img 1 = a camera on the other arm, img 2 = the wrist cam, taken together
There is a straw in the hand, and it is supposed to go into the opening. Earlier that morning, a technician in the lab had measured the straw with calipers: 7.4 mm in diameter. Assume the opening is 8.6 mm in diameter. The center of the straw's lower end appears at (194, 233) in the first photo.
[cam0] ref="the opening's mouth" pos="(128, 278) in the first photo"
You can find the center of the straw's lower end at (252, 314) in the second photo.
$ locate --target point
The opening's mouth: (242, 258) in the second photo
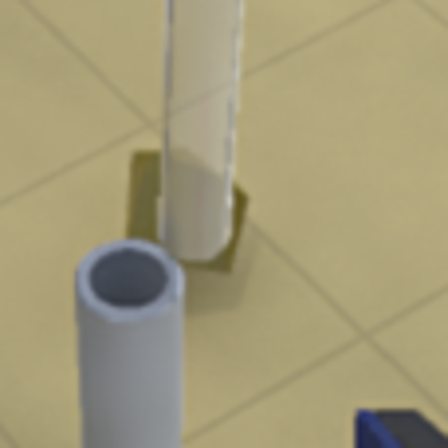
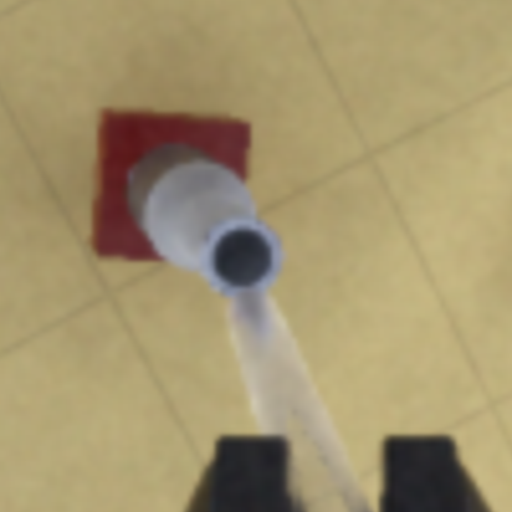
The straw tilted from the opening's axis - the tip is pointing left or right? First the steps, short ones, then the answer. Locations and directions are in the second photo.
Tip at (252, 314)
50 mm back along its center line: (283, 396)
If it were straight, that would be at (321, 394)
The difference has a component of 37.5 px left
At about 8.79 px/mm, that's 37.5 / 8.79 = 4.3 mm
Its rear end leans asin(4.3 / 50) = 5° that way, so its tip points right
Final answer: right
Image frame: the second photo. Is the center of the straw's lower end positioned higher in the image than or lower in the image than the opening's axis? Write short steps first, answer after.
Tip at (252, 314), opening at (242, 258)
Gap along the axis ≈ 5.5 mm
Pushed straight in, it lands at (246, 308)
Its miss has a component of 50.2 px down in the image
Scale that way ≈ 6.98 px/mm
Offset = 50.2 / 6.98 = 7.2 mm
Final answer: lower
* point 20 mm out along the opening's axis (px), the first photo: (125, 152)
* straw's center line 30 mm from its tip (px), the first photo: (201, 49)
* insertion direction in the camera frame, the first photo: [0.10, 0.71, 0.70]
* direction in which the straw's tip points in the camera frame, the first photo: [0.09, 0.64, 0.76]
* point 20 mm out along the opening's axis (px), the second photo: (265, 280)
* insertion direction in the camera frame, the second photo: [-0.17, -0.31, 0.93]
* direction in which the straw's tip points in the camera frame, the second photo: [-0.08, -0.32, 0.94]
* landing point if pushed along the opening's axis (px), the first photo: (193, 266)
